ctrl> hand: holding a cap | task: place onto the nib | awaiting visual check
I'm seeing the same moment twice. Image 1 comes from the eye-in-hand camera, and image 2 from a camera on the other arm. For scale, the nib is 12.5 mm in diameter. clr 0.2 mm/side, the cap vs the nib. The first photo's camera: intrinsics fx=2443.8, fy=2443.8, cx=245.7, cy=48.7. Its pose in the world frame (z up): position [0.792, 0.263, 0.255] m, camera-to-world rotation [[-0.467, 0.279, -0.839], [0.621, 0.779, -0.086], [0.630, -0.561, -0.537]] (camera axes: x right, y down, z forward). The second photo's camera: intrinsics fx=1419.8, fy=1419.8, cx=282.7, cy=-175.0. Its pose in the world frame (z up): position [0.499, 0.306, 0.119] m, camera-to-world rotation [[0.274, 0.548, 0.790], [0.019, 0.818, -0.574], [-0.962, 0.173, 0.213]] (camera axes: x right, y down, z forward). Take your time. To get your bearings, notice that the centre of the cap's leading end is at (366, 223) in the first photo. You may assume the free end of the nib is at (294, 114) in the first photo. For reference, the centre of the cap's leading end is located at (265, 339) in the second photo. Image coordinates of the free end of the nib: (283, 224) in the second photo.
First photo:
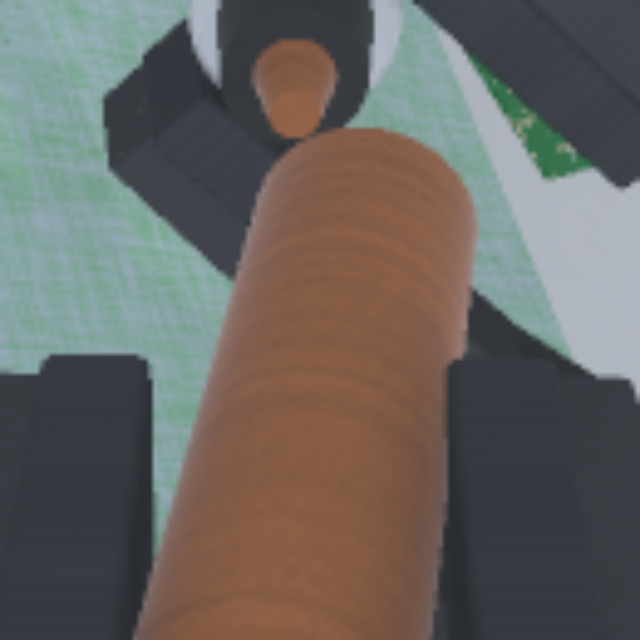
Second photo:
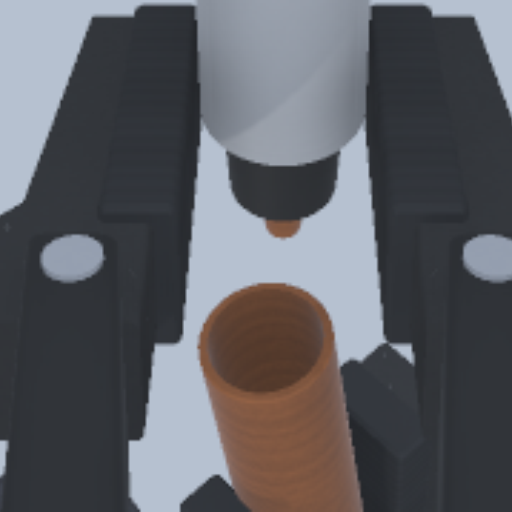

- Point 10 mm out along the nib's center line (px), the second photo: (283, 285)
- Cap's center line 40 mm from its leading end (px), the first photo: (293, 593)
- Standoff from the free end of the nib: 12.6 mm

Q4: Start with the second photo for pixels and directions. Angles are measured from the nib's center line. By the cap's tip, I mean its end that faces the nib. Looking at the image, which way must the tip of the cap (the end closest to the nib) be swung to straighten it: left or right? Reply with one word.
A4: right

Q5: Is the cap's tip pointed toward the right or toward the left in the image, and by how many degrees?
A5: Toward the left, 6.8°
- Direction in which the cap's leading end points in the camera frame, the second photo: [-0.12, -0.80, -0.58]

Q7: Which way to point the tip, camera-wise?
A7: Away from the camera.

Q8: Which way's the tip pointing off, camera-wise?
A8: Toward the camera.

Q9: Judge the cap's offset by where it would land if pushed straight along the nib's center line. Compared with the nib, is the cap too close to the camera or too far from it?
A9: Too close

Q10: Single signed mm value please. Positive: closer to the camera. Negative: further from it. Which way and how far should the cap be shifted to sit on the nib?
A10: -5.1
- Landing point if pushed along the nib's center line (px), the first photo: (362, 144)
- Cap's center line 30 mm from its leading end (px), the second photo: (296, 484)
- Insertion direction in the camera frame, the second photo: [0.00, -0.84, -0.55]
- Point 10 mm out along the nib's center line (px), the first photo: (293, 175)
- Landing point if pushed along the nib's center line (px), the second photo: (264, 262)

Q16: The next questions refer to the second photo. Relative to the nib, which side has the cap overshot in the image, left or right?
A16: Left

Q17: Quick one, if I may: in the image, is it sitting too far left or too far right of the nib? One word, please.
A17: left

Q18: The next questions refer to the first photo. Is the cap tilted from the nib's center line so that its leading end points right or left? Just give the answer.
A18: Right
